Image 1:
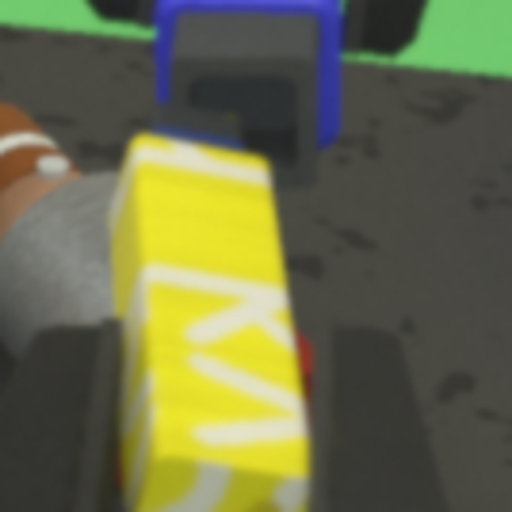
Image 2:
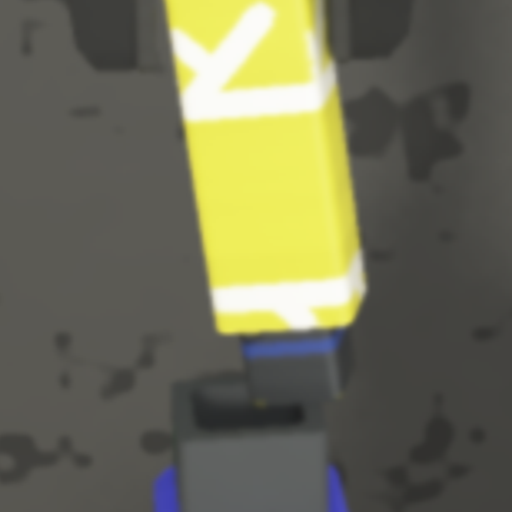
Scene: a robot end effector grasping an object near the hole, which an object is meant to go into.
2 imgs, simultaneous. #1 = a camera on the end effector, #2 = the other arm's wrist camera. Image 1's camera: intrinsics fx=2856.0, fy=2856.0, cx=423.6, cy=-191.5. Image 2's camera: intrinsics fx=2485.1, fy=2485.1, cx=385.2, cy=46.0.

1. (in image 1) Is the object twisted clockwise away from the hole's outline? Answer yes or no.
Yes

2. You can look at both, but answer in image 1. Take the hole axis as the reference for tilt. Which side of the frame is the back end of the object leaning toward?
Right

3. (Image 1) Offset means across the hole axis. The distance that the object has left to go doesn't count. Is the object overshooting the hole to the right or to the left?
left

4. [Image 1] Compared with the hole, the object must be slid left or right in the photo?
Right

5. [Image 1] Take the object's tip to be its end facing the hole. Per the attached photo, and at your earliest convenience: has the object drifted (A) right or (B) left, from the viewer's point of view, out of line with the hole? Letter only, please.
B

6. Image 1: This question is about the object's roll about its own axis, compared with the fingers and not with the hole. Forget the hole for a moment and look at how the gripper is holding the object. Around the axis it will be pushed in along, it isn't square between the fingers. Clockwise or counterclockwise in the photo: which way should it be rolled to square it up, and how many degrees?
counterclockwise, 16 degrees

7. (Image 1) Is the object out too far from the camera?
Yes

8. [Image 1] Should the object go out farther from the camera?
No

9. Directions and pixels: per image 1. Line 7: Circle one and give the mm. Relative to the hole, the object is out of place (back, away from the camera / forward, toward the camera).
Back, away from the camera, 2.0 mm
